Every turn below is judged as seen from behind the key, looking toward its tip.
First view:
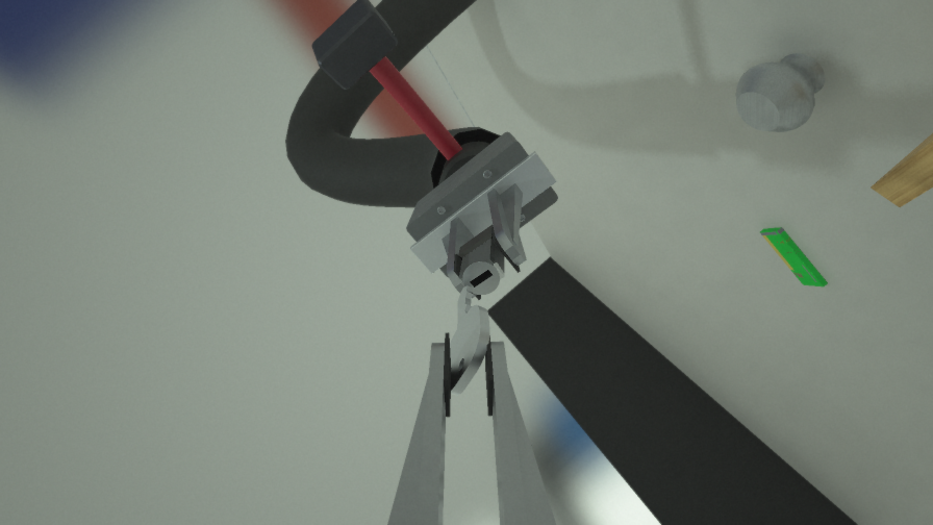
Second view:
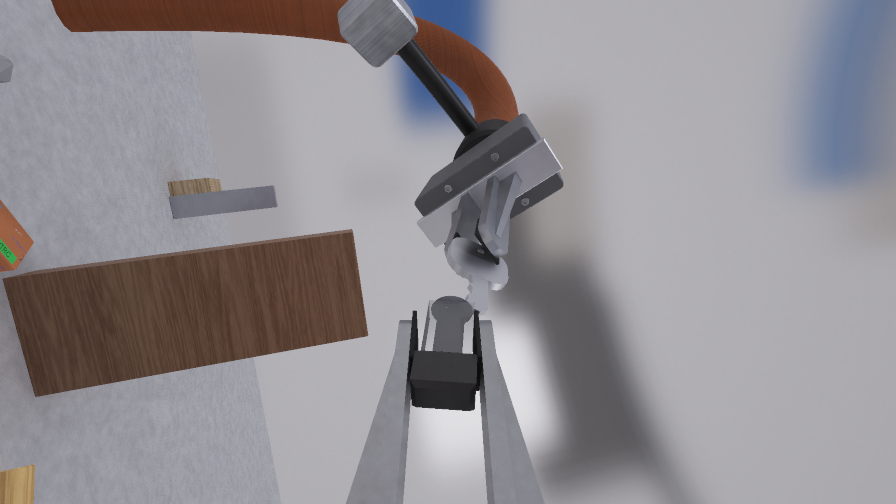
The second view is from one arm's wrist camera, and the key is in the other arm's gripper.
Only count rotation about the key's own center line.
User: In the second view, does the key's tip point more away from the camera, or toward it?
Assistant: toward

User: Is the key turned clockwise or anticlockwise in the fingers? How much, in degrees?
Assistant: clockwise, 27 degrees

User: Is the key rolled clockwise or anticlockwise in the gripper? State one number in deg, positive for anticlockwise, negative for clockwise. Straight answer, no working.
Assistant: -27
